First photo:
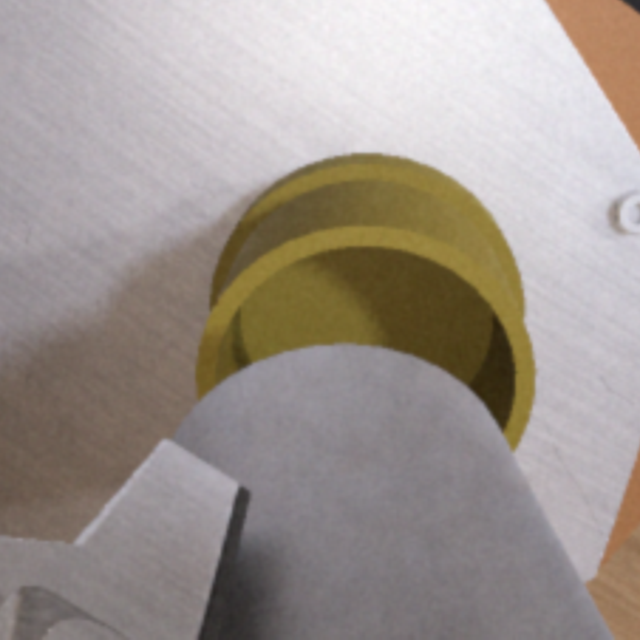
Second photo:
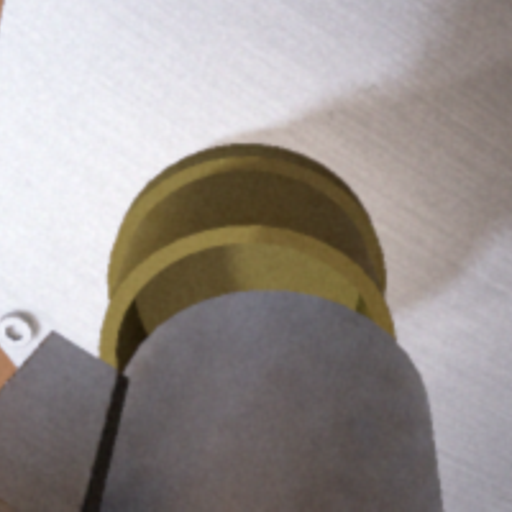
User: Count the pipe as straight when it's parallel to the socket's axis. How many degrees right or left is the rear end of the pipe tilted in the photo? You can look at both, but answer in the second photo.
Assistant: 7° left.
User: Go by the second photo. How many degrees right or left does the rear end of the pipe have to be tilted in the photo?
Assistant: 7° right.
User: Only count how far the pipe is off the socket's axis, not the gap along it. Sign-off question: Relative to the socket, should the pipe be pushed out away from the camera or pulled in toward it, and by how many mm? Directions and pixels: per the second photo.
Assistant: Out away from the camera, 2.8 mm
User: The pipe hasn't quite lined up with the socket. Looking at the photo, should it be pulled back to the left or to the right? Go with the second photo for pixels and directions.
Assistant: It should be pulled back to the left.
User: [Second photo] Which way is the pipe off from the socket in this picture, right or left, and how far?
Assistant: Right, 2.4 mm
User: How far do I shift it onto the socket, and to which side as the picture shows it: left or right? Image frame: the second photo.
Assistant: 2.4 mm to the left
